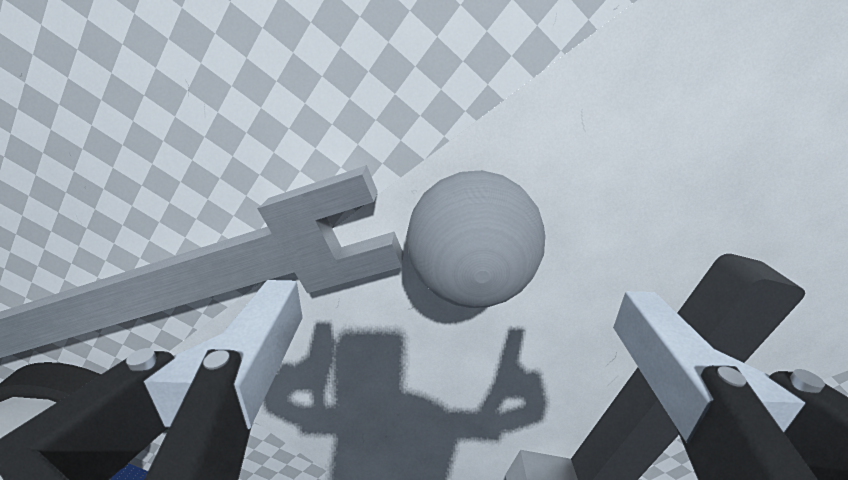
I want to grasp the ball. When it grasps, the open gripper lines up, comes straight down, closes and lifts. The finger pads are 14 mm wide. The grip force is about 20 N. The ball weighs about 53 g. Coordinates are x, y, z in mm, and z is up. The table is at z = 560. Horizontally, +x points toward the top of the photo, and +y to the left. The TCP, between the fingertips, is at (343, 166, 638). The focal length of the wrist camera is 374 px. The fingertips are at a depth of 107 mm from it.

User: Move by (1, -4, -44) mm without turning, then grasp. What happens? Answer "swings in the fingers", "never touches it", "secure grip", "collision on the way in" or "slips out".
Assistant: secure grip

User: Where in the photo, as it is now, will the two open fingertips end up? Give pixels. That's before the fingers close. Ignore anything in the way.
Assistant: (344, 229) and (579, 236)

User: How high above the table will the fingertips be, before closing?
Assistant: 34 mm
